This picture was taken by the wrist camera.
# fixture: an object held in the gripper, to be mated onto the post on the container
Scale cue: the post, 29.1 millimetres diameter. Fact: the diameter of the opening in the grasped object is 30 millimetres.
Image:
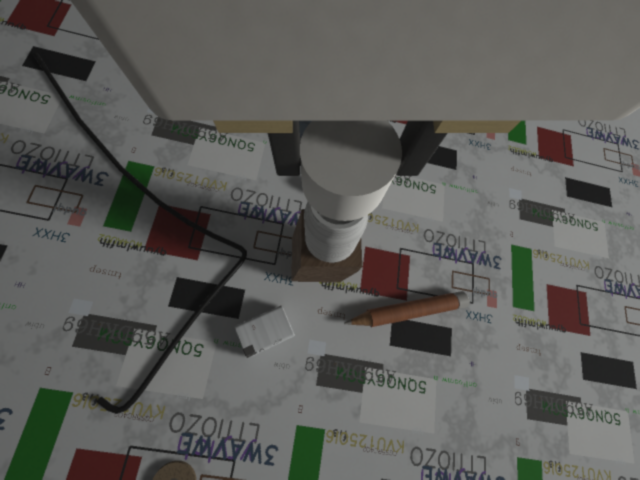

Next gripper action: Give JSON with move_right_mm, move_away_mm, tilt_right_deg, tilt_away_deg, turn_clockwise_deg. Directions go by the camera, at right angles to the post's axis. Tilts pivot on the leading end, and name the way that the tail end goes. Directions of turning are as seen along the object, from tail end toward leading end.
{"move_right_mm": -0.1, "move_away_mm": 0.2, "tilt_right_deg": 0, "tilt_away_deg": 0, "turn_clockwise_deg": 0}
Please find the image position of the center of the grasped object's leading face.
(343, 181)
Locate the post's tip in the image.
(339, 201)
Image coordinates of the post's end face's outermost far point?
(344, 175)
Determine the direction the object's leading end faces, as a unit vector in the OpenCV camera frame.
[0.00, 0.28, 0.96]
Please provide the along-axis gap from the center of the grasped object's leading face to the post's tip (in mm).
21.2
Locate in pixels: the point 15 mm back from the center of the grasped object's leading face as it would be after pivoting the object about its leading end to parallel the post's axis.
(347, 163)
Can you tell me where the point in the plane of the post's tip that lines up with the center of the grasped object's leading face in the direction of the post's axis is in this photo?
(339, 201)
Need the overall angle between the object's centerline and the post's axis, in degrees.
0
